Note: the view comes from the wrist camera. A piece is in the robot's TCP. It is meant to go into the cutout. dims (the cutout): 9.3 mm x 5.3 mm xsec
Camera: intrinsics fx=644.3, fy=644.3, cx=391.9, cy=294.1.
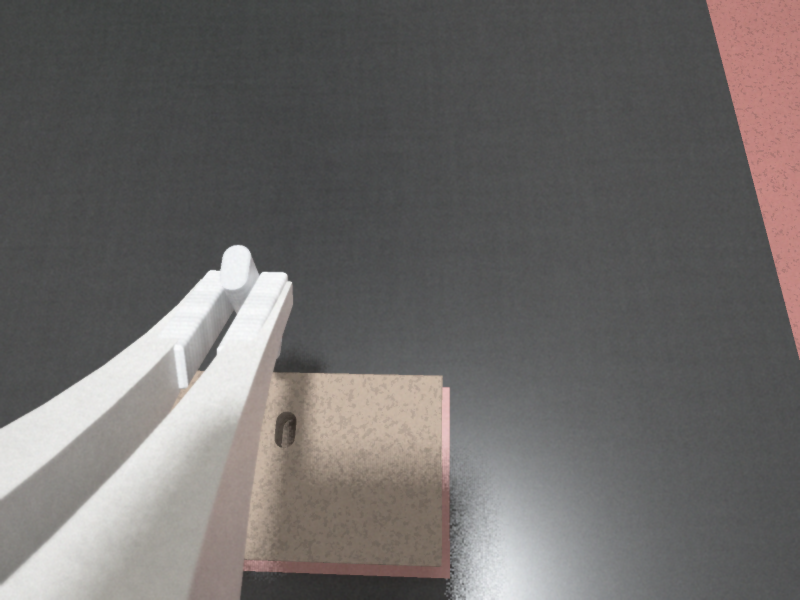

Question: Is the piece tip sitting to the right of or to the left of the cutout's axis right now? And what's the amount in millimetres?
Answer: 0.5 mm right
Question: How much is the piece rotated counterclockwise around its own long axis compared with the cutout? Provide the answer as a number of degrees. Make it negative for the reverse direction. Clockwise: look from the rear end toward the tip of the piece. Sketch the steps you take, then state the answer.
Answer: Across its tip, its midline runs from [260, 343] to [281, 344]
Matched to the cutout, that would run from [260, 343] to [281, 344]
So it's rolled about 0°
Answer: 0
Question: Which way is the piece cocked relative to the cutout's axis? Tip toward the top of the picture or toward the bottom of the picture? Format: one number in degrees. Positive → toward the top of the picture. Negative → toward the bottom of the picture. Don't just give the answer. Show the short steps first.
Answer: Tip at [270, 343]
30 mm back along its center line: [243, 284]
If it were straight, that would be at [236, 291]
The difference has a component of 7.1 px toward the top of the picture
At about 4.9 px/mm, that's 7.1 / 4.9 = 1.4 mm
Its rear end leans asin(1.4 / 30) = 3° that way, so its tip points toward the bottom of the picture
Answer: -3
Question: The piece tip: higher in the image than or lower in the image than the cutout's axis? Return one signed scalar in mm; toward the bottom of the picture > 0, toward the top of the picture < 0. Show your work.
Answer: Tip at [270, 343], cutout at [285, 429]
Gap along the axis ≈ 24.6 mm
Pushed straight in, it lands at [291, 374]
Its miss has a component of 55.5 px toward the top of the picture
Scale that way ≈ 3.79 px/mm
Offset = 55.5 / 3.79 = 14.6 mm
Answer: -14.6
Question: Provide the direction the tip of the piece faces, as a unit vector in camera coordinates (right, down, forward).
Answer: [0.00, 0.44, 0.90]
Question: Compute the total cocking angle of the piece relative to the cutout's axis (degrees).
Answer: 4
